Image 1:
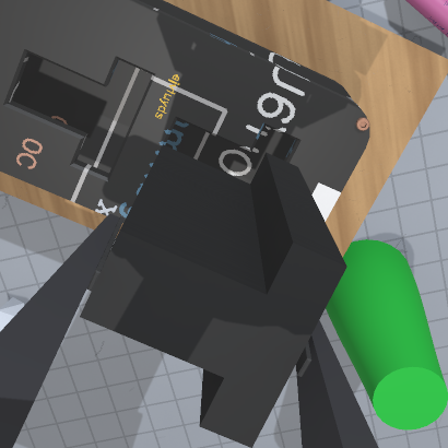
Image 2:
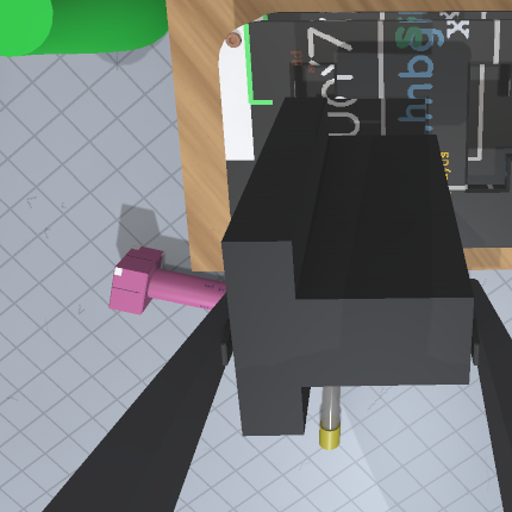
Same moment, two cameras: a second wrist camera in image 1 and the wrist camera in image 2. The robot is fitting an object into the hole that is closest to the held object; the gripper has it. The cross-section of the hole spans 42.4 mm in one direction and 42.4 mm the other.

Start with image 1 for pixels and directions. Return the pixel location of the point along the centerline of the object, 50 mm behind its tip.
[204, 270]

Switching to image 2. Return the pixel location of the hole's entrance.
[360, 129]

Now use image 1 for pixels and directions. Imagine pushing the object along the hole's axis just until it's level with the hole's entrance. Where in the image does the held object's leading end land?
[215, 162]

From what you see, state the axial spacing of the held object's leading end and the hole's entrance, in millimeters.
31.2 mm

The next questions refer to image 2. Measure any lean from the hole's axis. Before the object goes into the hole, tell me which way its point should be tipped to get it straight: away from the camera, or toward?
Away

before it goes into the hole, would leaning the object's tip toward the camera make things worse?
yes

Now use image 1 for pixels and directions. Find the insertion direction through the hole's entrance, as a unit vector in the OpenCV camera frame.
[0.00, -0.24, 0.97]

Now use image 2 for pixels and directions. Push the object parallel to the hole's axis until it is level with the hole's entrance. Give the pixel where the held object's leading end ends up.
[367, 133]

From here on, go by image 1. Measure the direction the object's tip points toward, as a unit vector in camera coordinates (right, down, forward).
[-0.03, -0.14, 0.99]

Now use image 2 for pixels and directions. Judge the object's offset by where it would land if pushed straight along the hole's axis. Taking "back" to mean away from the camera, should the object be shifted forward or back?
forward

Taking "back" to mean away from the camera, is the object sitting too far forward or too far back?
too far back

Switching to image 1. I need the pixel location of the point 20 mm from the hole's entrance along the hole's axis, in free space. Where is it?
[216, 190]

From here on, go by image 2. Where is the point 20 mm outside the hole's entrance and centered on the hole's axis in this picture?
[356, 148]

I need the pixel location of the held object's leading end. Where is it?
[362, 165]

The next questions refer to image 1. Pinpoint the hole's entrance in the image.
[219, 167]

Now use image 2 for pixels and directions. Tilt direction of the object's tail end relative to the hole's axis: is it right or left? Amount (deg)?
right, 2°

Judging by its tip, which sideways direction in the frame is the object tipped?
Left

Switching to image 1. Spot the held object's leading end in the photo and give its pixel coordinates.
[210, 198]

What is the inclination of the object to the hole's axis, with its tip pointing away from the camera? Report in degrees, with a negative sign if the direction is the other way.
6
